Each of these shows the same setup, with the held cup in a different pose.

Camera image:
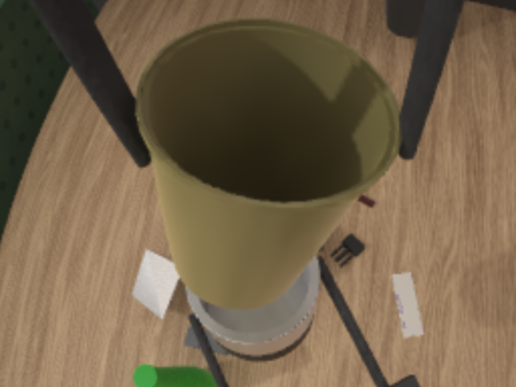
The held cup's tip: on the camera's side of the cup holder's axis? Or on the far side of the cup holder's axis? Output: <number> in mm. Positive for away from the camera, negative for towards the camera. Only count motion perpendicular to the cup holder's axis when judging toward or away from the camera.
-3.3
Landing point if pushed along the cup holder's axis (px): [248, 283]

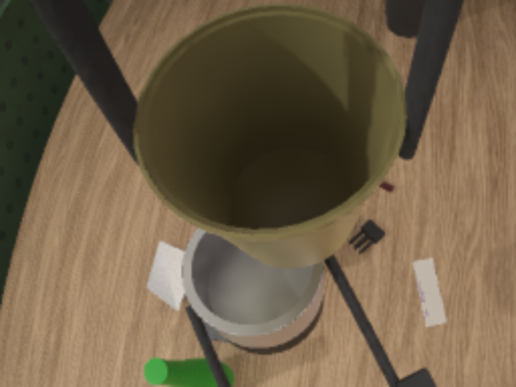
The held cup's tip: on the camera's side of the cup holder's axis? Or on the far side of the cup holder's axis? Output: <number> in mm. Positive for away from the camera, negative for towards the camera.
+7.1
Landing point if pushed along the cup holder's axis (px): [296, 234]

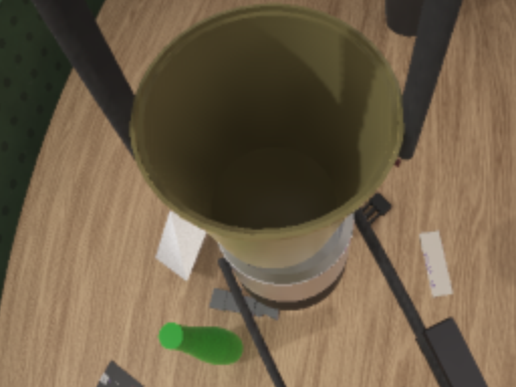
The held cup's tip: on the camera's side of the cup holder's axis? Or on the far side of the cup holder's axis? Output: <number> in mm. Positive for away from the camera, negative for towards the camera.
-7.3
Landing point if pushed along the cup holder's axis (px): [279, 233]

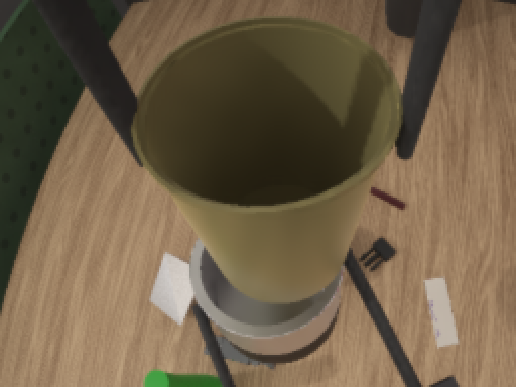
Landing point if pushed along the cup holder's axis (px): [284, 256]

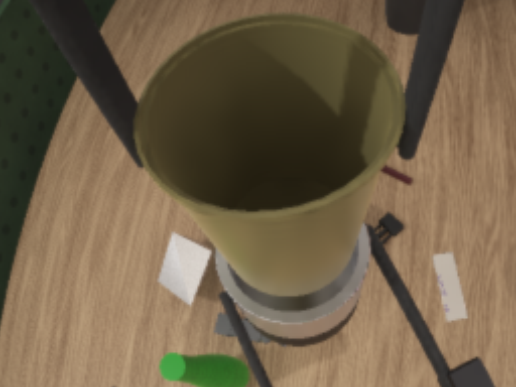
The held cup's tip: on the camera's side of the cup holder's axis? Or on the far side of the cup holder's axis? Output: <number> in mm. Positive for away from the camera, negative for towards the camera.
0.0
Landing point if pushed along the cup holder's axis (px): [292, 246]

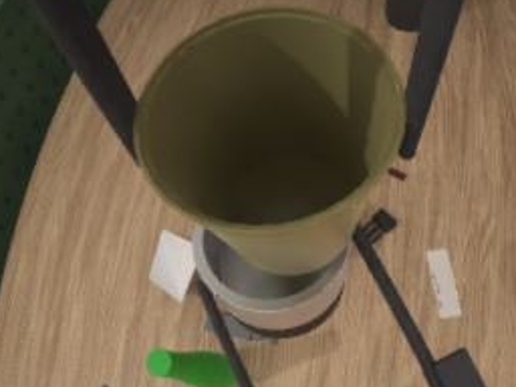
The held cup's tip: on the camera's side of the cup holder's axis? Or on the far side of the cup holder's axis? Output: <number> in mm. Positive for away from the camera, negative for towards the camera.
+3.7
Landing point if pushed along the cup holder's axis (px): [292, 219]
